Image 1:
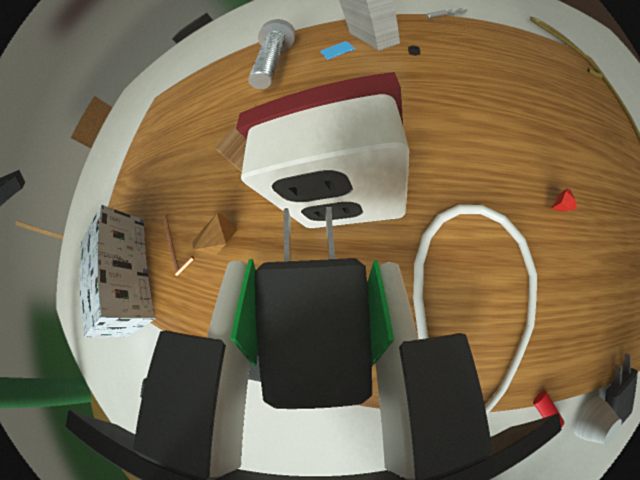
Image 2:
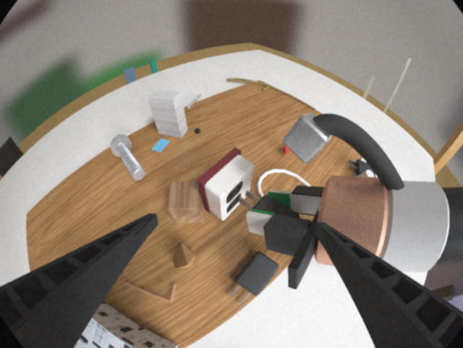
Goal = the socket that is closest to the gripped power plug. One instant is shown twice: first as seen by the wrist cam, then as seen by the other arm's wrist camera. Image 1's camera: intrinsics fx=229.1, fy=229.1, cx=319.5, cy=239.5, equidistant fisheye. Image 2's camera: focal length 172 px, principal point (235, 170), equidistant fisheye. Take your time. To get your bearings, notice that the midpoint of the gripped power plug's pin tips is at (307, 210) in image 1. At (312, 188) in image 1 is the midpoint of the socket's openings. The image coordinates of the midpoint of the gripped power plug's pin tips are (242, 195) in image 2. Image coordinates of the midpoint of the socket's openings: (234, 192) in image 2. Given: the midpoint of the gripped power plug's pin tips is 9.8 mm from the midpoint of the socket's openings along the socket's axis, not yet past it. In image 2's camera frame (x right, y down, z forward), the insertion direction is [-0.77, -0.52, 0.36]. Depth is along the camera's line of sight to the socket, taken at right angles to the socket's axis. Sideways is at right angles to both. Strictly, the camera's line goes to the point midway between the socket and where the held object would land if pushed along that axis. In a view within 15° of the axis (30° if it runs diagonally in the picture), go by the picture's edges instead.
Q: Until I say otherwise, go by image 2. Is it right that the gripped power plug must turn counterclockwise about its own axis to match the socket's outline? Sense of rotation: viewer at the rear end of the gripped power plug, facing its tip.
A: Yes
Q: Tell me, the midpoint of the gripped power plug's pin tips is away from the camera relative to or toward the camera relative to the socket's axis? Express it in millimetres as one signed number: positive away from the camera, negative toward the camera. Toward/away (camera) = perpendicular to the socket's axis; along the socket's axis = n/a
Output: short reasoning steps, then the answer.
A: Image 2: tip at (242, 195), socket at (234, 192)
Image 1: tip at (307, 210), socket at (312, 188)
Let g be the gap along the axis, d the offset away from image 2's camera, and s the offset downward in image 2
s ≈ -2.0 mm
In image 2 it looks 8.1 mm out along the axis: 0.96 g + 0.3 d = 8.1
In image 1 it looks -1.7 mm across the axis (right is positive): 0.71 d - 0.71 s = -1.7
Solving: g = 9.8 mm, d = -4.4 mm
Final answer: -4.4
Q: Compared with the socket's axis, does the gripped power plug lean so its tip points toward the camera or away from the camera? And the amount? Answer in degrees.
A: Toward, 1°
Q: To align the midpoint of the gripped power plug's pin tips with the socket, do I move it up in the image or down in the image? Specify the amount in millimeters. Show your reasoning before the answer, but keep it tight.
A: Tip at (242, 195), socket at (234, 192)
Gap along the axis ≈ 9.8 mm
Pushed straight in, it lands at (234, 190)
Its miss has a component of 2.0 px up in the image
Scale that way ≈ 1.01 px/mm
Offset = 2.0 / 1.01 = 2.0 mm
Final answer: Down, 2.0 mm
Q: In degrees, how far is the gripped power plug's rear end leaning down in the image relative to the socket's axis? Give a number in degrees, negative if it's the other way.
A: -2
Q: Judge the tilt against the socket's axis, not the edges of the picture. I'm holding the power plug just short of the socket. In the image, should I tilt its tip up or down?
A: Up
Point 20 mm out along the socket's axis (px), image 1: (313, 245)
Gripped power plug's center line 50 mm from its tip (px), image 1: (316, 376)
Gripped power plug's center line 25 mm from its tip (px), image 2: (264, 210)
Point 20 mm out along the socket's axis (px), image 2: (250, 203)
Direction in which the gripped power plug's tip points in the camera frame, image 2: [-0.79, -0.50, 0.35]
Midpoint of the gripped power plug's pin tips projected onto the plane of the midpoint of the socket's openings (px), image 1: (307, 182)
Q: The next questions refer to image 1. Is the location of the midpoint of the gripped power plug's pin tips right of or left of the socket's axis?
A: Left
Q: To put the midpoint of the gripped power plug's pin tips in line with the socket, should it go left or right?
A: Right
